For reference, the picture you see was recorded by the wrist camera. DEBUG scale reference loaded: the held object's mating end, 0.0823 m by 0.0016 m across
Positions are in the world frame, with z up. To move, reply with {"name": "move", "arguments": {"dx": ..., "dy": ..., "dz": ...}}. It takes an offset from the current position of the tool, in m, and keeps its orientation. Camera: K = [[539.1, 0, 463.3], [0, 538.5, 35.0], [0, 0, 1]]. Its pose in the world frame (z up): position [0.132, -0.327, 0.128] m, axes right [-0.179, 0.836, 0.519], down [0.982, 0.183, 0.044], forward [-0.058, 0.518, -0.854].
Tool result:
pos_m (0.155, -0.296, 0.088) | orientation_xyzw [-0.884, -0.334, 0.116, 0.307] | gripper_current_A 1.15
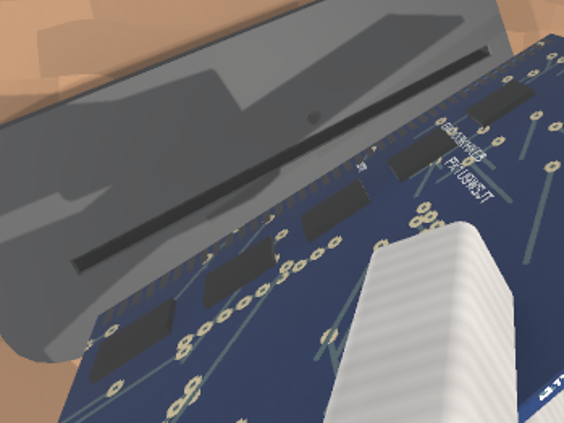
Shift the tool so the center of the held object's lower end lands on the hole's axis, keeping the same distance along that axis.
{"name": "move", "arguments": {"dx": 0.000, "dy": 0.000, "dz": 0.000}}

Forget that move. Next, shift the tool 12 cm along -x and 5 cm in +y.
{"name": "move", "arguments": {"dx": -0.120, "dy": 0.050, "dz": 0.000}}
